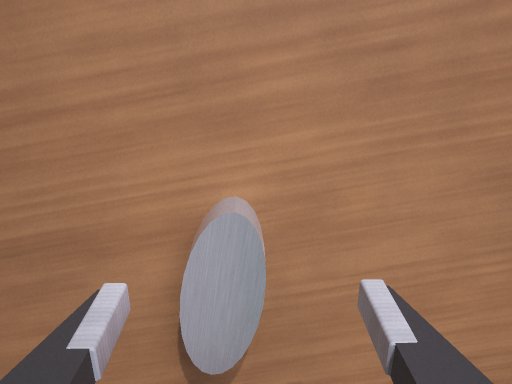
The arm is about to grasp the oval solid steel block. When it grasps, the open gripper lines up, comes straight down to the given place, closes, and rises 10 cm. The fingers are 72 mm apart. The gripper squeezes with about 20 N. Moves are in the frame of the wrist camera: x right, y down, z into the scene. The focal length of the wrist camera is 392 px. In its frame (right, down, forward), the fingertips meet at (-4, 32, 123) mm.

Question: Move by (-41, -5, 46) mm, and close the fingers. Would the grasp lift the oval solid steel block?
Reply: No.

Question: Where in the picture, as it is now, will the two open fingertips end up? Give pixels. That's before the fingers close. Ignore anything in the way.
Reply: (68, 256) and (235, 254)

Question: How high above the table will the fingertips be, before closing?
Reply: 6 mm

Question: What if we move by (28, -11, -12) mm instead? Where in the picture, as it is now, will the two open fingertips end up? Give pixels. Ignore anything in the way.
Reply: (214, 270) and (466, 266)
